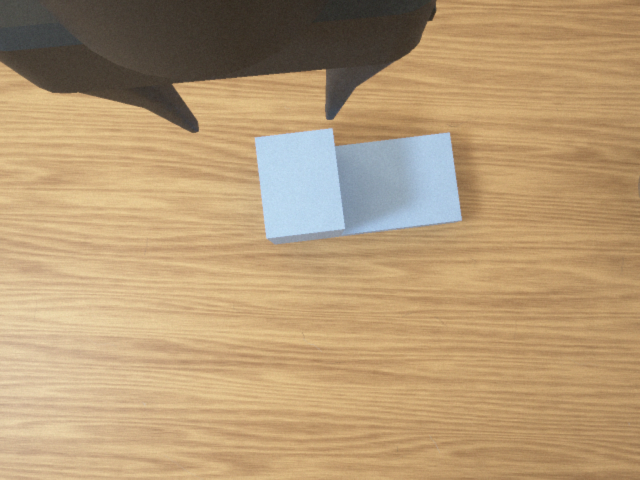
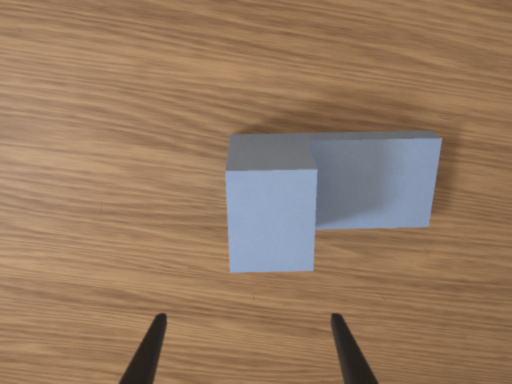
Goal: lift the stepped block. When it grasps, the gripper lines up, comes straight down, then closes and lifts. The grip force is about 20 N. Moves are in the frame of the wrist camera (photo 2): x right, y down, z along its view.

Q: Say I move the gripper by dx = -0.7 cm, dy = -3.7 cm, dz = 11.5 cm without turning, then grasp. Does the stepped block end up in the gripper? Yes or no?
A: No
